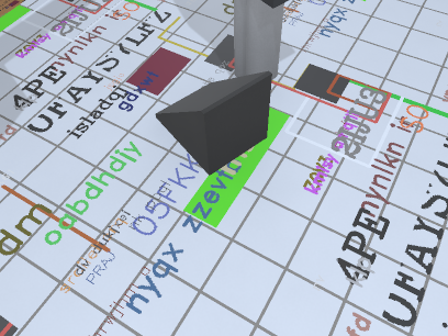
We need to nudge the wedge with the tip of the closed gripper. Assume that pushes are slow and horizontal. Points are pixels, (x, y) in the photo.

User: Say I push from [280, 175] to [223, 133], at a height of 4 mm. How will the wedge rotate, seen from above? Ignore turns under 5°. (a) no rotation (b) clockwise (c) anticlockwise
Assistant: a
